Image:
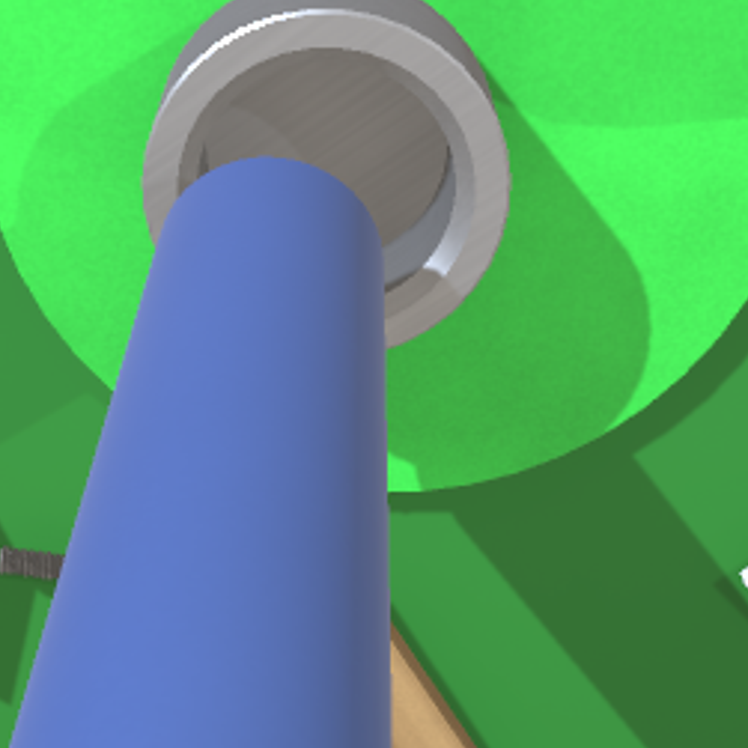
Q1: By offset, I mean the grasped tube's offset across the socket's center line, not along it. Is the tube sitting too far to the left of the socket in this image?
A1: Yes
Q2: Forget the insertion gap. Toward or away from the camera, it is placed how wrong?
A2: Too far away from the camera
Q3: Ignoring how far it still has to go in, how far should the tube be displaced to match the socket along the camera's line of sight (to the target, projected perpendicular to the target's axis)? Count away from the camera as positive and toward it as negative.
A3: -5.1 mm
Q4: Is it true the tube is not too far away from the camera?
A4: No
